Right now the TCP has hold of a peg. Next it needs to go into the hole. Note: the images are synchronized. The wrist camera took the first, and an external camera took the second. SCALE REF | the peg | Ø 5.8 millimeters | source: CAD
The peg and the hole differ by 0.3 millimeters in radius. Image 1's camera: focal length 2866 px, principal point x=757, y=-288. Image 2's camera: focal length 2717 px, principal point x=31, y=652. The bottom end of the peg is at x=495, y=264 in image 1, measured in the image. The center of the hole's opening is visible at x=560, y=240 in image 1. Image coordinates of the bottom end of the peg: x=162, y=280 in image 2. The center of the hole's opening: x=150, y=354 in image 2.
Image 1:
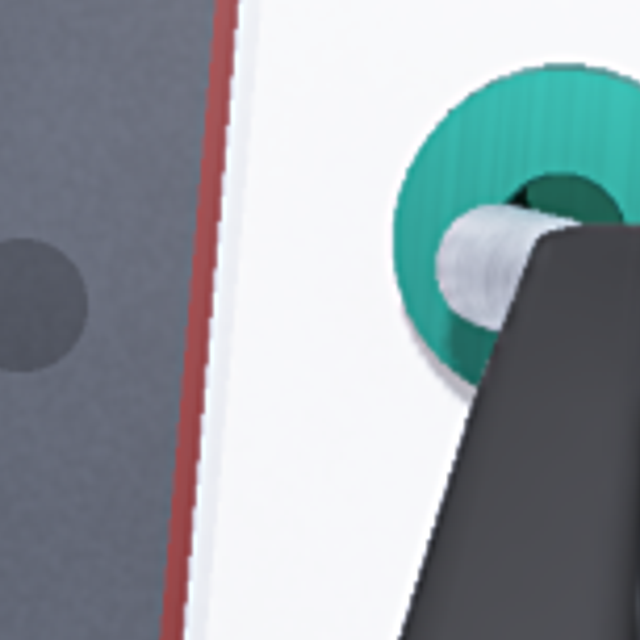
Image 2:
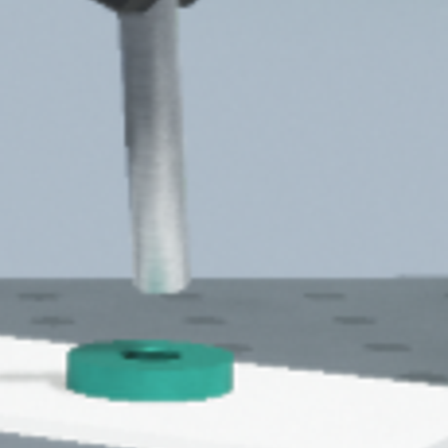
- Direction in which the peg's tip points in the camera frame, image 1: [-0.37, 0.09, 0.93]
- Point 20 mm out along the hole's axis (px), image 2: x=155, y=160
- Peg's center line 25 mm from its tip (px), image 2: x=150, y=58
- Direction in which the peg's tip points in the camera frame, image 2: [0.08, 0.79, 0.61]
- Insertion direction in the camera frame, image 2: [-0.01, 0.96, 0.29]
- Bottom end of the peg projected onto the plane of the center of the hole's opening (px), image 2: x=160, y=350
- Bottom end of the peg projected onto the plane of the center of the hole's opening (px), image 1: x=508, y=239
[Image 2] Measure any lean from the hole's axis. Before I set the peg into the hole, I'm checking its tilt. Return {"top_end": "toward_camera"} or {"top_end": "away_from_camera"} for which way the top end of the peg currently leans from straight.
{"top_end": "toward_camera"}
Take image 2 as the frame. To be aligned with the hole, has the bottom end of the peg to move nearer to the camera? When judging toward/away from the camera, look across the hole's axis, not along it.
Yes
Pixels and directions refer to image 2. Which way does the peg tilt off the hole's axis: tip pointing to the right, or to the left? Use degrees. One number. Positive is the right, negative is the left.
4
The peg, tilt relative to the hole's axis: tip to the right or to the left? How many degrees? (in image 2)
Right, 4°
